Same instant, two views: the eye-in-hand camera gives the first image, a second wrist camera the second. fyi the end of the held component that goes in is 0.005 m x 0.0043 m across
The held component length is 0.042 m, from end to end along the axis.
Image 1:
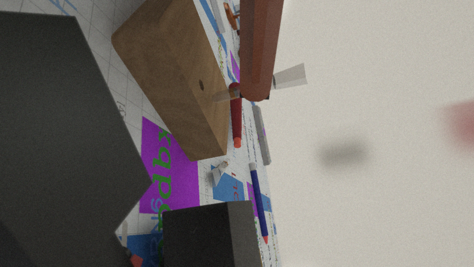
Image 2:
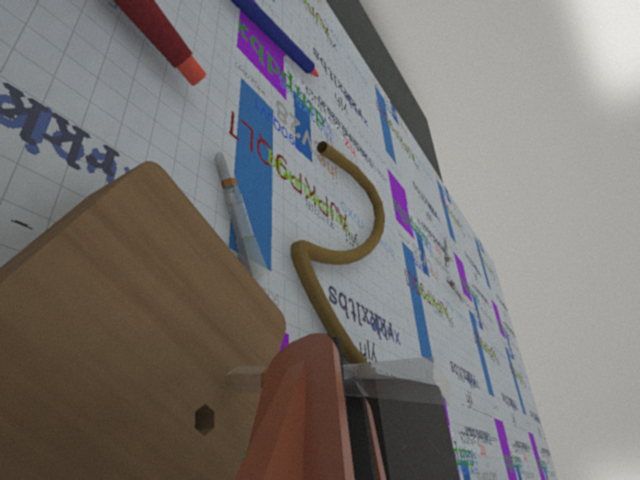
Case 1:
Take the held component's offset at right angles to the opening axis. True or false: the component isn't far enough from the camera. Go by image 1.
False
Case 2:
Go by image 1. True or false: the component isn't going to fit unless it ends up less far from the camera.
True
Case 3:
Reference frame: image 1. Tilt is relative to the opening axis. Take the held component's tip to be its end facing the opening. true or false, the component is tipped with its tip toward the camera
false
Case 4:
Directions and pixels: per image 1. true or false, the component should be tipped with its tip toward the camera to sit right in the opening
true
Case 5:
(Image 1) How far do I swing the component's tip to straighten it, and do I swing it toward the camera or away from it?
9°, toward the camera
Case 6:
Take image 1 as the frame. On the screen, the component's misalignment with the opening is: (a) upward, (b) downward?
(b) downward
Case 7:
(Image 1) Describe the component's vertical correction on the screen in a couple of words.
Move it up
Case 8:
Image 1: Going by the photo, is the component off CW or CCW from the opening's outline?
It's off 9° CCW.
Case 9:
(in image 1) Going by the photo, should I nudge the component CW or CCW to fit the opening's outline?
Nudge it 9° CW.
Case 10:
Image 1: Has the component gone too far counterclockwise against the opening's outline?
Yes
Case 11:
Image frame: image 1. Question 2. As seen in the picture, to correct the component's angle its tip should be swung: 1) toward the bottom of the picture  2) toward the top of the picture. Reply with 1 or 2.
2
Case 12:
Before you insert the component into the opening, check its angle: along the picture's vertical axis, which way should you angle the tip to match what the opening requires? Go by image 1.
Up
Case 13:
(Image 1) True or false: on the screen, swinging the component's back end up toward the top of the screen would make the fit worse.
True
